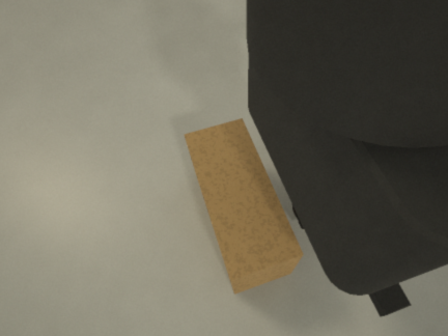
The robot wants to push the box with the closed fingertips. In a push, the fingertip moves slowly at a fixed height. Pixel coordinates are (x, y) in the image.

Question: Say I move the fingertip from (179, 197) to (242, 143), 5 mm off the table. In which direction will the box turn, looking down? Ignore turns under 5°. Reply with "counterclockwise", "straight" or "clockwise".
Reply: clockwise
